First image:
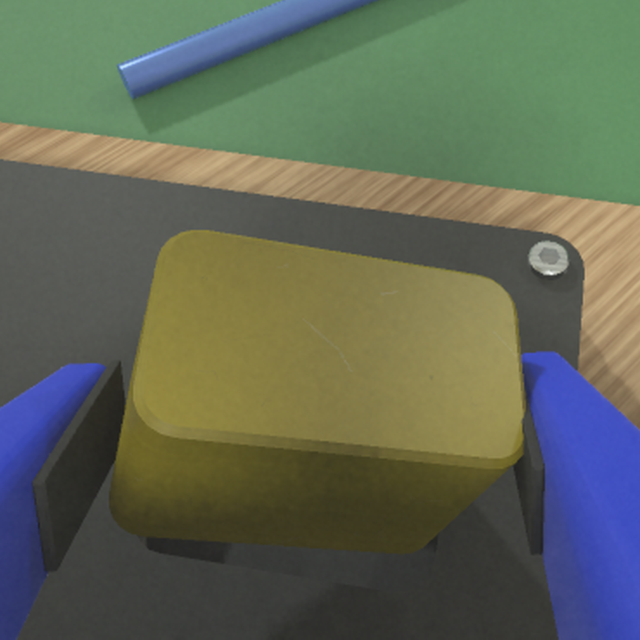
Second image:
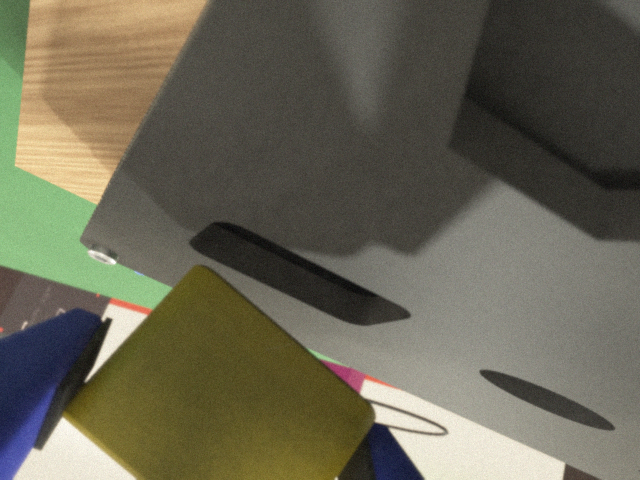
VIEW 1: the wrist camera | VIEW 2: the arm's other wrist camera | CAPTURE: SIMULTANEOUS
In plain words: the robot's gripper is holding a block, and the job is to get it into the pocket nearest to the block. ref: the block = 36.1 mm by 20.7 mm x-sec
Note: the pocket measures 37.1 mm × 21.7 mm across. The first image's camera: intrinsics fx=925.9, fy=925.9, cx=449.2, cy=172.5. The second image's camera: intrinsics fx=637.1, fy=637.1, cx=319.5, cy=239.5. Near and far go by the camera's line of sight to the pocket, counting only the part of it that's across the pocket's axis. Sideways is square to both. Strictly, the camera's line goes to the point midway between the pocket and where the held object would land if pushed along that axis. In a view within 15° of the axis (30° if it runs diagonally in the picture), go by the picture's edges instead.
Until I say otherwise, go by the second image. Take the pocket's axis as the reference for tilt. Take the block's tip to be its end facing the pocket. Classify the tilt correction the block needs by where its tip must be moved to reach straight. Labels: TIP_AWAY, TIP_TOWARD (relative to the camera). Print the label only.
TIP_TOWARD
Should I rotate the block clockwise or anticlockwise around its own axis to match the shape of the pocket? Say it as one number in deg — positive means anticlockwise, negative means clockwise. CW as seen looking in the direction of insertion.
-11
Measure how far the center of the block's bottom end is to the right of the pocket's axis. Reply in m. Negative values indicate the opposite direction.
0.000
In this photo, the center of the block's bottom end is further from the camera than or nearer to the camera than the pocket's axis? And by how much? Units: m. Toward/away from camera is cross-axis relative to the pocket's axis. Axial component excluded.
0.001 m nearer
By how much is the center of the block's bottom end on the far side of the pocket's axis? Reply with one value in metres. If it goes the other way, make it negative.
-0.001
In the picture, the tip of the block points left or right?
right
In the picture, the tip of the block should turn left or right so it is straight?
left
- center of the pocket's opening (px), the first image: (297,482)
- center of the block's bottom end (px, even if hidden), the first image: (283,454)
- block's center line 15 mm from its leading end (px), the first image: (314,400)
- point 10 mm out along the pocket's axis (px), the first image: (288,451)
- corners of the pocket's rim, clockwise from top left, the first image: (182,382), (455,424), (428,598), (123,547)
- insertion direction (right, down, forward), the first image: [-0.02, 0.63, 0.78]
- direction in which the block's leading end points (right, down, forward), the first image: [-0.35, 0.59, 0.73]
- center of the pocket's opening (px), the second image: (298,279)
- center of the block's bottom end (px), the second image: (277,345)
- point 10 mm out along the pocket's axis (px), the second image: (278,334)
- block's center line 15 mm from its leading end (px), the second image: (217,421)
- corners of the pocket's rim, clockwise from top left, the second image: (182,245), (220,215), (422,316), (356,327)
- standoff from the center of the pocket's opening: 0.012 m
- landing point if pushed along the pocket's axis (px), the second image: (301,278)
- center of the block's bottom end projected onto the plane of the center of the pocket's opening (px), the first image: (294,492)
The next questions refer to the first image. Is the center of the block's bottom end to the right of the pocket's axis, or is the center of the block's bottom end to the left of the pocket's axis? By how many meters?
0.001 m left
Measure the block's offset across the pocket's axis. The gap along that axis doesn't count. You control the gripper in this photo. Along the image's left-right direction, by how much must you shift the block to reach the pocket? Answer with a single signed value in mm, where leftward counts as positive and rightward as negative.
-1 mm
